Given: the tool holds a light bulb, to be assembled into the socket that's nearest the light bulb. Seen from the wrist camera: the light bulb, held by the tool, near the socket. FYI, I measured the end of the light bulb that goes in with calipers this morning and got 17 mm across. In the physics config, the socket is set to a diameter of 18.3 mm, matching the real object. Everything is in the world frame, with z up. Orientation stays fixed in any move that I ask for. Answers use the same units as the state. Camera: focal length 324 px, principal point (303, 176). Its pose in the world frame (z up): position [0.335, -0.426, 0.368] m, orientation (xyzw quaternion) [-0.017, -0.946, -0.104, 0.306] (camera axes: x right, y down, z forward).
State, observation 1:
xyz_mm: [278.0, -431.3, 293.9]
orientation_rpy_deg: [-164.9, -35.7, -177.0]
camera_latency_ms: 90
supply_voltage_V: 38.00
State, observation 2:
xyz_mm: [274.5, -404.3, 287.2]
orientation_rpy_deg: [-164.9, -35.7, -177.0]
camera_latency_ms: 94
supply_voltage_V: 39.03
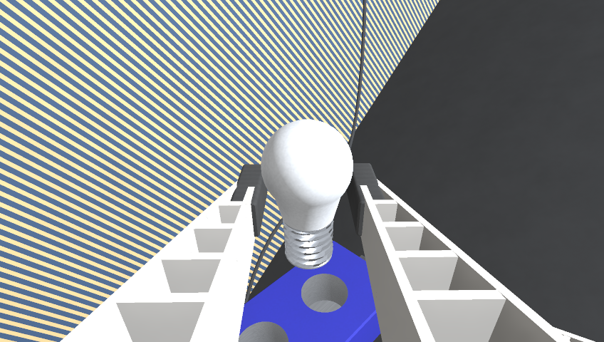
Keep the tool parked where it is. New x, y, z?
[274.5, -404.3, 287.2]
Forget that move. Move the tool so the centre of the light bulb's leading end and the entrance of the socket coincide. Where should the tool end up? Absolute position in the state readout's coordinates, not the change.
[263.7, -384.0, 284.1]
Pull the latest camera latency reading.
94 ms
